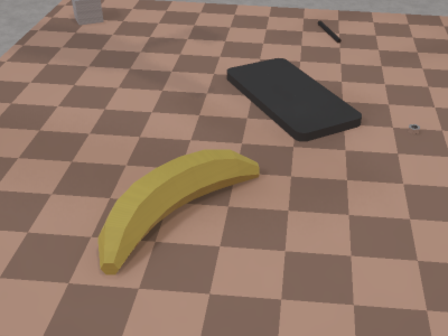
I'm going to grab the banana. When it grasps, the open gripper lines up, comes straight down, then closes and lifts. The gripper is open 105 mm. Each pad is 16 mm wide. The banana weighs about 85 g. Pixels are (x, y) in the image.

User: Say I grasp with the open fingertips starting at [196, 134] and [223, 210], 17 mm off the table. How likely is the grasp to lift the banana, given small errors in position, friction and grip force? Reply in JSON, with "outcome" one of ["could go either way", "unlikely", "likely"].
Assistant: {"outcome": "could go either way"}
